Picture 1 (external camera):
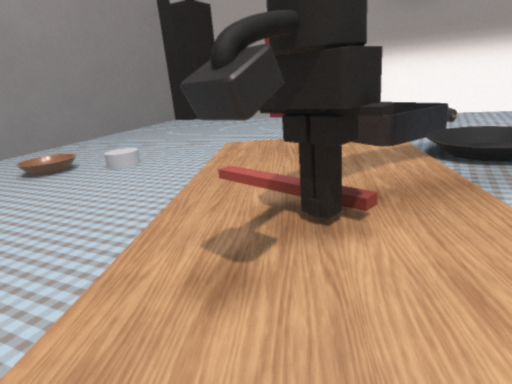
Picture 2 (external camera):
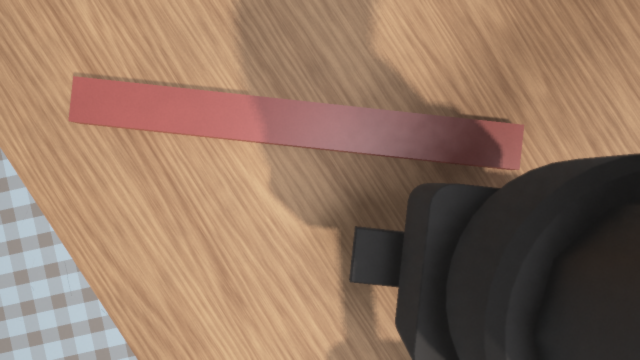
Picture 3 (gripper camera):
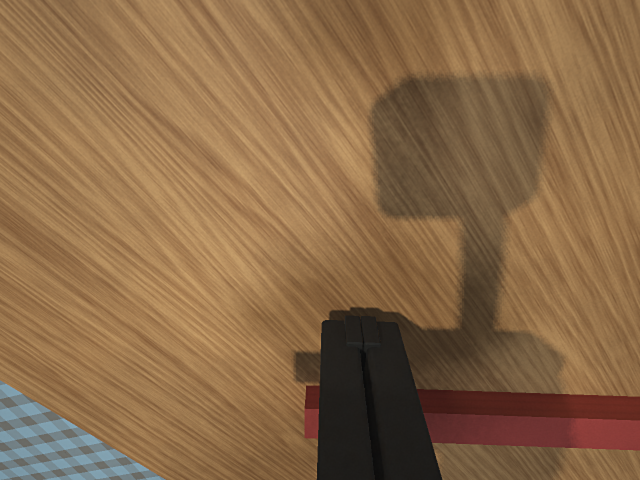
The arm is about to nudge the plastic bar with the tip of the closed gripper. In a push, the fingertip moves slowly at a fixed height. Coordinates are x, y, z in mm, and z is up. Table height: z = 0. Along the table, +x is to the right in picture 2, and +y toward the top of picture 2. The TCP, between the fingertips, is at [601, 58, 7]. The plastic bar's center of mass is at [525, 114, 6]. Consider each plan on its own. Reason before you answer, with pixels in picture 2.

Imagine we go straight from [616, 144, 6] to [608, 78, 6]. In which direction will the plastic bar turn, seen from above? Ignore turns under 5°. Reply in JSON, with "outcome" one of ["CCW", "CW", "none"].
Center of mass: [296, 124]
Path: [494, 58] to [479, 202]
Looking along the push, its line passes 87 mm left of the center of mass.
Pushing on the left turns it clockwise.
Answer: {"outcome": "CW"}

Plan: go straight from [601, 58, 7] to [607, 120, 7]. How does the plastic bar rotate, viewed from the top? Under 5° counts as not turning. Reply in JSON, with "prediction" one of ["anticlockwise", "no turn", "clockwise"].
Center of mass: [296, 124]
Path: [462, 244] to [476, 109]
Looking along the push, its line passes 81 mm right of the center of mass.
Pushing on the right turns it counterclockwise.
Answer: {"prediction": "anticlockwise"}

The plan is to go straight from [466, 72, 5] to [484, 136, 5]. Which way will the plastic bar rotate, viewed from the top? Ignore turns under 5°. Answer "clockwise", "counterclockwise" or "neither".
Center of mass: [296, 124]
Path: [171, 214] to [208, 75]
Looking along the push, its line passes 45 mm left of the center of mass.
Pushing on the left turns it clockwise.
Answer: clockwise
